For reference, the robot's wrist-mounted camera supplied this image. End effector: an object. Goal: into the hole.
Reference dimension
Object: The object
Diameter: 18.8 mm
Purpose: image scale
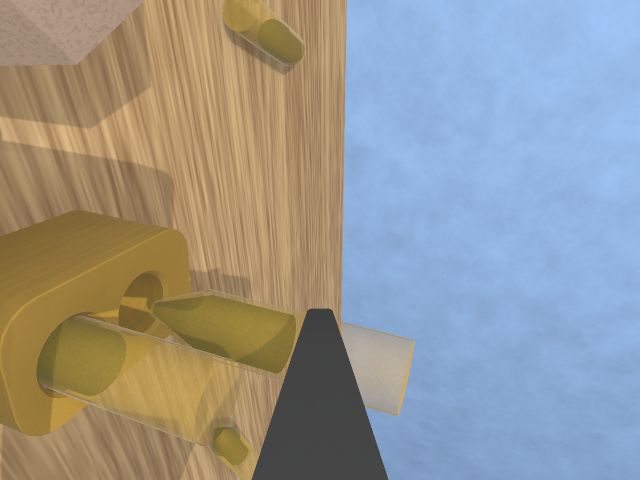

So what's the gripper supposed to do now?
It's lined up and straight, so guide it straight in.
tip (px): (155,308)
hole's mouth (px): (145,305)
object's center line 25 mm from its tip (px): (228,328)
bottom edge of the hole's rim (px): (133,337)
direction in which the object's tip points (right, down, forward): [-0.94, -0.18, 0.30]
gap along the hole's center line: 4 mm
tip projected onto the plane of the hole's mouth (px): (145,305)
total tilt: 0°
